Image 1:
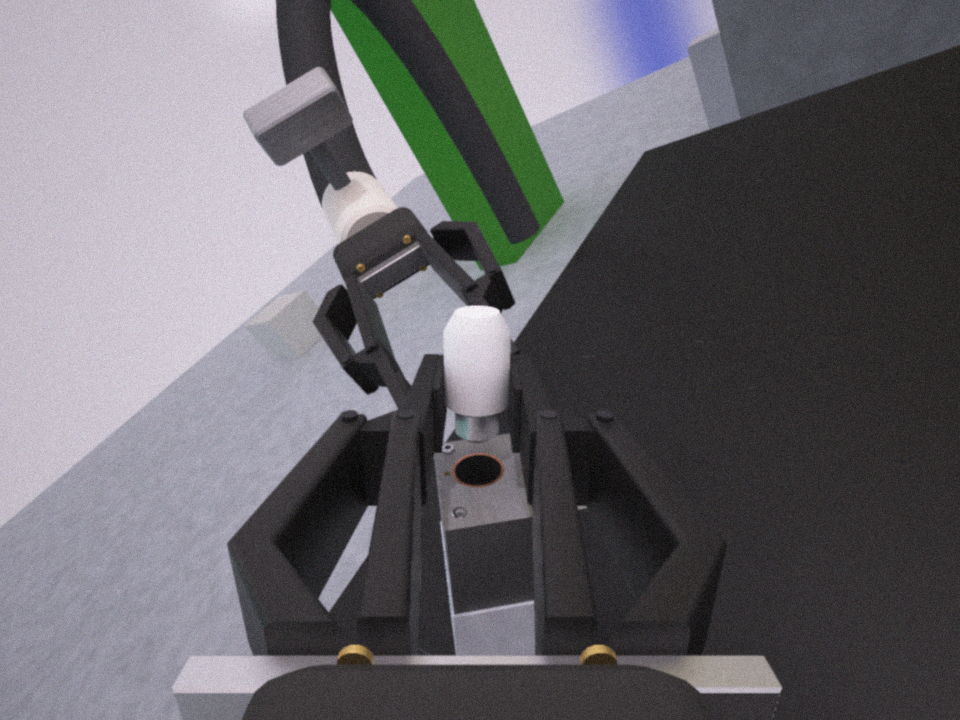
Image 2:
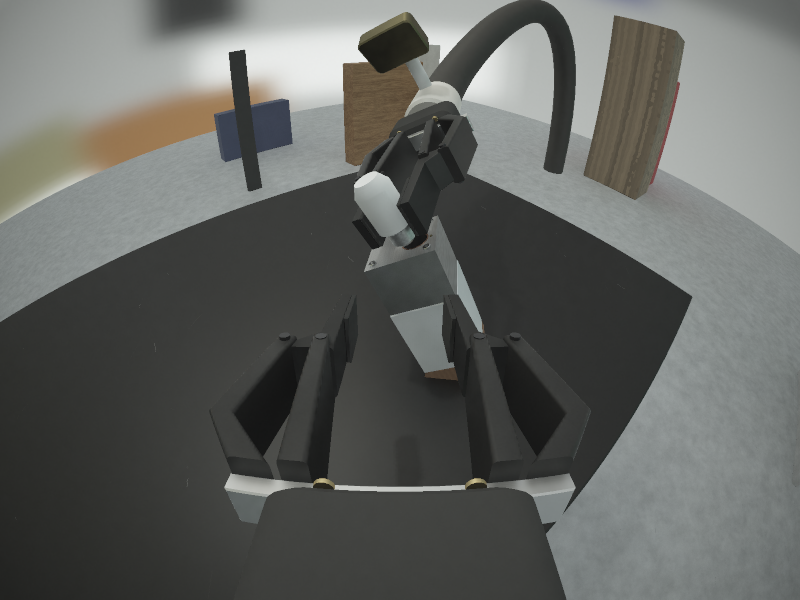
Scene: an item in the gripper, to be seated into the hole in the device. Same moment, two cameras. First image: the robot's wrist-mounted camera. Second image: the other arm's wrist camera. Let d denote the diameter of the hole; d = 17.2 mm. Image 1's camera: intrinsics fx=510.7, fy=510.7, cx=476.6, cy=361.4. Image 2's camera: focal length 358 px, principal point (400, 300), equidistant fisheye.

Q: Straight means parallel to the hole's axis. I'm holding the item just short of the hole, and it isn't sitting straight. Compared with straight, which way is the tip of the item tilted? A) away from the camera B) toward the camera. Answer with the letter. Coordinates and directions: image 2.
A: A
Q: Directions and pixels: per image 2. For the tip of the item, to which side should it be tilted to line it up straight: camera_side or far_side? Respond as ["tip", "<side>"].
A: ["tip", "camera_side"]
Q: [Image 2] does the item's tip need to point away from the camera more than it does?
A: no
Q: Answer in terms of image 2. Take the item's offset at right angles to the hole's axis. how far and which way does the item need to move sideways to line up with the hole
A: 4.9 mm right
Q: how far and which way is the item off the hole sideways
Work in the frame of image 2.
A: 4.9 mm left
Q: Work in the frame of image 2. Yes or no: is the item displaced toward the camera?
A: Yes
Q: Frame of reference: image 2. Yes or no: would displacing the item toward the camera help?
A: No
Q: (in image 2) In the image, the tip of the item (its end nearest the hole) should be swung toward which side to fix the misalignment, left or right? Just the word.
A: left
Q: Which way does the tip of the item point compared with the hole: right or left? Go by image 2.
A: Right
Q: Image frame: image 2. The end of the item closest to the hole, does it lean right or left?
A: It leans right.
